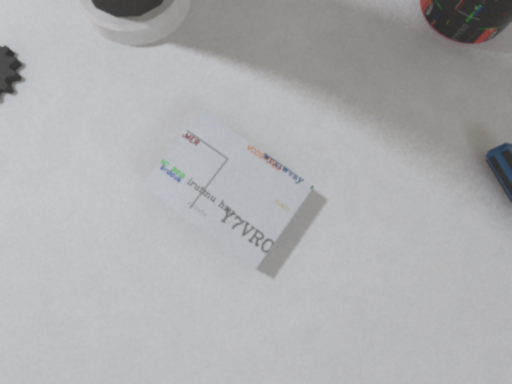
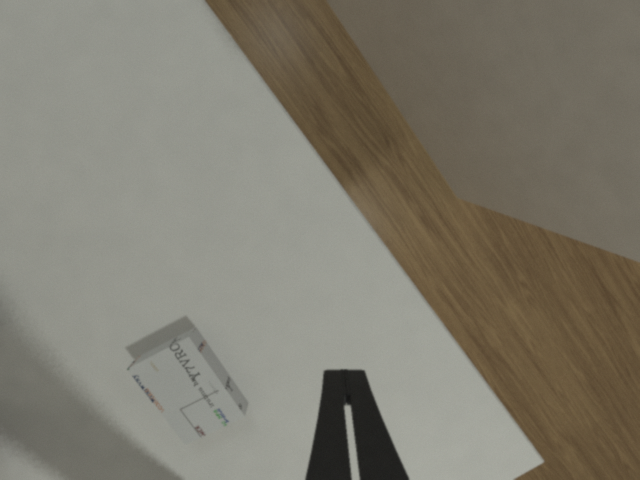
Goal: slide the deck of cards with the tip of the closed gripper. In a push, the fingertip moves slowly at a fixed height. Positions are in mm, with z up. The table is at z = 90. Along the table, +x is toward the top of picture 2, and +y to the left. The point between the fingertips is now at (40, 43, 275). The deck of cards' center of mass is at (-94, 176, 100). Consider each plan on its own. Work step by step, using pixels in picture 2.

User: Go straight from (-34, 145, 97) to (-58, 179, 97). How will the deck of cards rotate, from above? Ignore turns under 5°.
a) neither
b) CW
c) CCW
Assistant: Center of mass: (190, 386)
Path: (219, 328) to (184, 351)
Looking along the push, its line passes 31 mm right of the center of mass.
Pushing on the right turns it counterclockwise.
Answer: c

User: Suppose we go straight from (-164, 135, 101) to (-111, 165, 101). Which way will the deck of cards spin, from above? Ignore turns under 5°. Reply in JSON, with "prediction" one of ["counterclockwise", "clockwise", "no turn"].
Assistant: Center of mass: (190, 386)
Path: (237, 447) to (203, 402)
Looking along the push, its line passes 2 mm right of the center of mass.
That leaves almost no lever to turn it.
Answer: {"prediction": "no turn"}

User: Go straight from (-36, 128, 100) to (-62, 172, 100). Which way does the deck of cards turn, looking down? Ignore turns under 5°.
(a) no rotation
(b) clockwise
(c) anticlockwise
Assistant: Center of mass: (190, 386)
Path: (237, 331) to (191, 357)
Looking along the push, its line passes 26 mm right of the center of mass.
Pushing on the right turns it counterclockwise.
Answer: c

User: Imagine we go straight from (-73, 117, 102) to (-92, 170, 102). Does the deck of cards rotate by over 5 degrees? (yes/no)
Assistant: Center of mass: (190, 386)
Path: (250, 368) to (196, 386)
The line of the push goes through the center of mass.
That leaves almost no lever to turn it.
Answer: no

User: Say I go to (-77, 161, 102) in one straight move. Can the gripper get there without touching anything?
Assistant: Path of the gripper's tip: (343, 373) to (203, 372)
Height above the table: 185 mm to 12 mm
After 230 mm, a finger hits the deck of cards at (207, 370).
Answer: No

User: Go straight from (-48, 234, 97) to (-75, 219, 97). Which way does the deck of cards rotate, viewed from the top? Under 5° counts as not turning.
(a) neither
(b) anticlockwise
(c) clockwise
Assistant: Center of mass: (190, 386)
Path: (124, 341) to (144, 367)
Looking along the push, its line passes 29 mm right of the center of mass.
Pushing on the right turns it counterclockwise.
Answer: b
